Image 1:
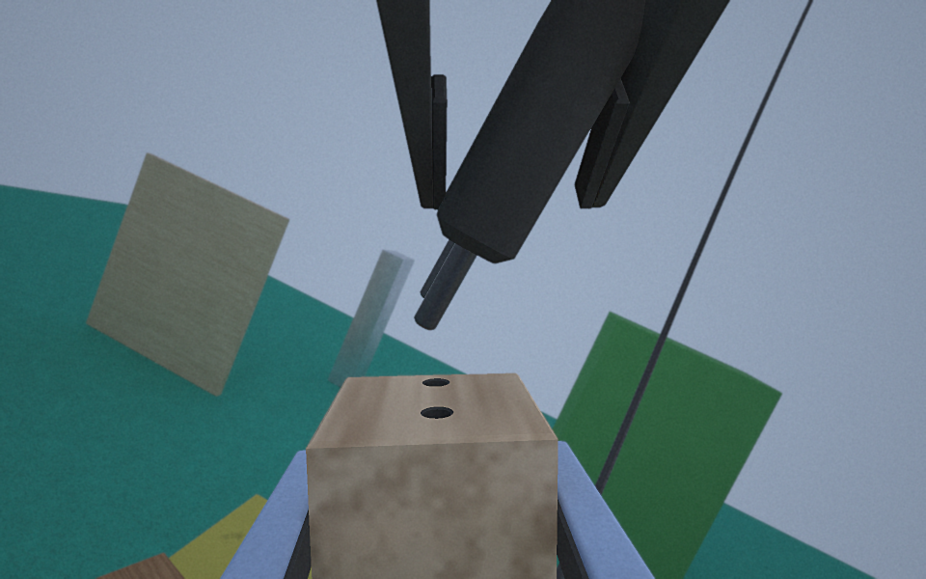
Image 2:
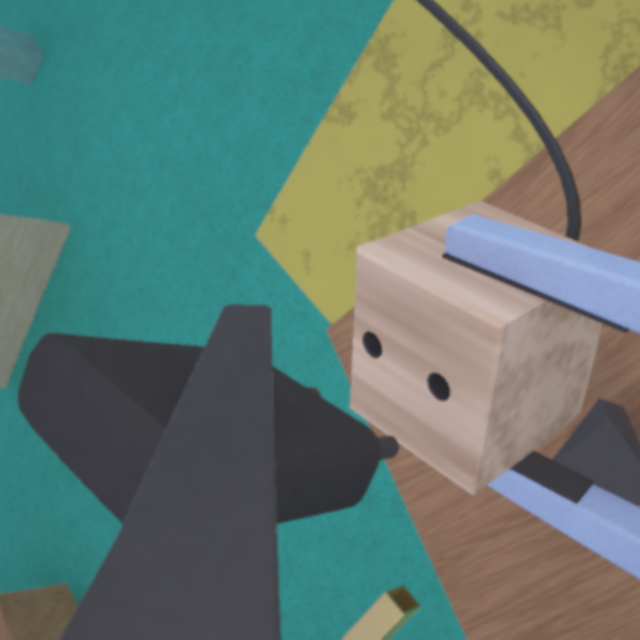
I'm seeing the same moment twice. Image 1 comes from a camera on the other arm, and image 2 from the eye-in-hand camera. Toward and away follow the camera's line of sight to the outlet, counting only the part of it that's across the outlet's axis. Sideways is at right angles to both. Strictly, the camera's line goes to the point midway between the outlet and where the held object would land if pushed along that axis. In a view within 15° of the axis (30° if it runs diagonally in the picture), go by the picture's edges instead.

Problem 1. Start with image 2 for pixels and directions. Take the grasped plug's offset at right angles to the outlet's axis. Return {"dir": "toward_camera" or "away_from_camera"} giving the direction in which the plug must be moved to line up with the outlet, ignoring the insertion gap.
{"dir": "away_from_camera"}
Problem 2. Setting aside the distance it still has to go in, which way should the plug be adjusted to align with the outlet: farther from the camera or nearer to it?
Farther
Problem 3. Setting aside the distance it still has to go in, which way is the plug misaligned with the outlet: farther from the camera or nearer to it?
Nearer
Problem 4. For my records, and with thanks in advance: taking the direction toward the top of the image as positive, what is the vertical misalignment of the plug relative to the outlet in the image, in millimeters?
-4.8 mm
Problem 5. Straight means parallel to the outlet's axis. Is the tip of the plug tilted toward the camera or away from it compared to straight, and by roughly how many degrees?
Away from the camera, 27°
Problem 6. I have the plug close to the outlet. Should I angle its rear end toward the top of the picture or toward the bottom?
Bottom
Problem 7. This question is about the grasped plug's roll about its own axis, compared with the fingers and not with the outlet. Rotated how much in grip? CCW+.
-2°
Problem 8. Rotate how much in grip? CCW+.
+2°
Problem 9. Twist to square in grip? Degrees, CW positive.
-2°
